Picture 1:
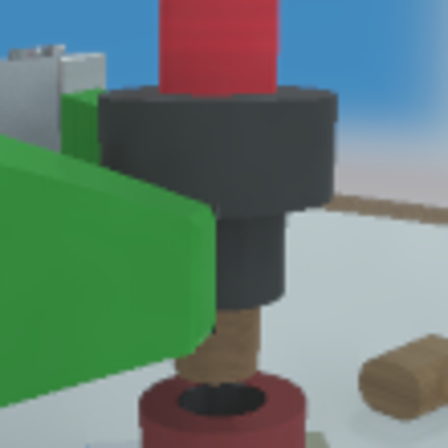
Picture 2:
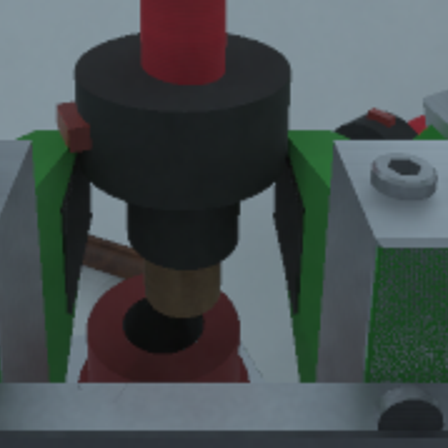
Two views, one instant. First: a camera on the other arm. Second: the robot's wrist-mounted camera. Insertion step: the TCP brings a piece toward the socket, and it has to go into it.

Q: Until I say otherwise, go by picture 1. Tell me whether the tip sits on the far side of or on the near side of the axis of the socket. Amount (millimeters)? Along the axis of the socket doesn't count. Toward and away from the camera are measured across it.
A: Near side, 3 mm

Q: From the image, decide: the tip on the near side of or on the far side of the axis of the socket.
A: Near side

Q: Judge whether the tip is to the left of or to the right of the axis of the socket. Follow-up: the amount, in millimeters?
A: Left, 1 mm
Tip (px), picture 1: (216, 368)
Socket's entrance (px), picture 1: (222, 398)
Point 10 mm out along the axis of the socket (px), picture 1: (221, 334)
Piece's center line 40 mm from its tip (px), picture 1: (218, 84)
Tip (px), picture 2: (182, 291)
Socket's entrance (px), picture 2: (163, 322)
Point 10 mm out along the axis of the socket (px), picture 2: (163, 271)
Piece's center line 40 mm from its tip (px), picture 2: (182, 58)
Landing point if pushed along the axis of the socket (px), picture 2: (182, 321)
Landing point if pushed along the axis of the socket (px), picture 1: (217, 407)
